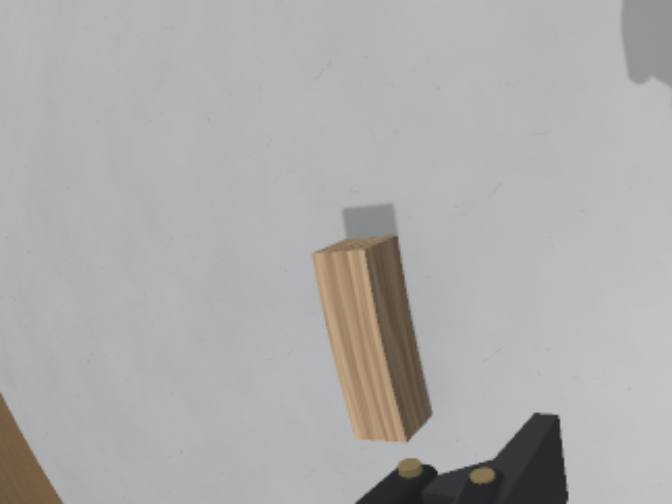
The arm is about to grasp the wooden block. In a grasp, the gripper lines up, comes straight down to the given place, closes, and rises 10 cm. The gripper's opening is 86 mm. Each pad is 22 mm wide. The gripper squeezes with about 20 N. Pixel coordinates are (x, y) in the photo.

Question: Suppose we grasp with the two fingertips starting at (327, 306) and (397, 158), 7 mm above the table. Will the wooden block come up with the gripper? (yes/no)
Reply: no
